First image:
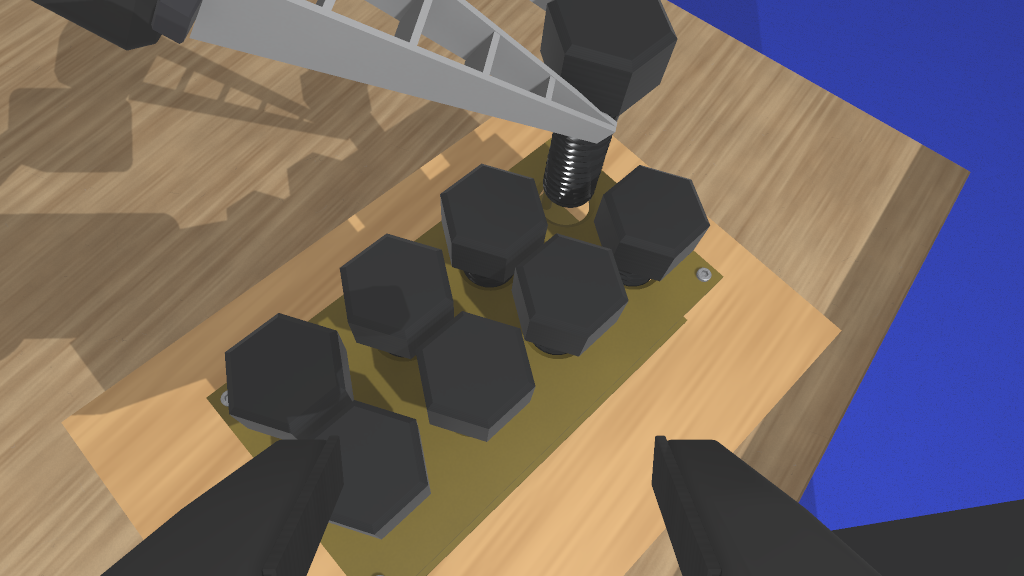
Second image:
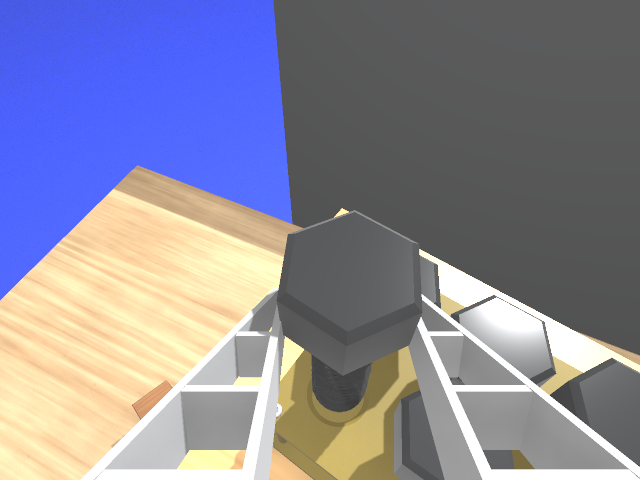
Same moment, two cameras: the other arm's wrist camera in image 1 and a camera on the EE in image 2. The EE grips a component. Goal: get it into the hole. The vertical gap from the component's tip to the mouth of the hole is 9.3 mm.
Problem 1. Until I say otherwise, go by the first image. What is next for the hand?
It's lined up and straight, so slide it straight in.
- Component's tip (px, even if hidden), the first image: (568, 186)
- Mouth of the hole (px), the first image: (564, 200)
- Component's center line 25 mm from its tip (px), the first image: (579, 145)
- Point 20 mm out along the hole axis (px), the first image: (572, 170)
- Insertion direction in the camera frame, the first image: [-0.07, 0.41, 0.91]
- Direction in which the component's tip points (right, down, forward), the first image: [-0.07, 0.41, 0.91]
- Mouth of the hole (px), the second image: (338, 393)
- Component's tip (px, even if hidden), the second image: (338, 385)
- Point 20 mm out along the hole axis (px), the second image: (339, 375)
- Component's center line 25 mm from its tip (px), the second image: (341, 360)
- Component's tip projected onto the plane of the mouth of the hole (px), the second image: (338, 393)
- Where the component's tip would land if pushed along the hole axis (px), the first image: (564, 200)
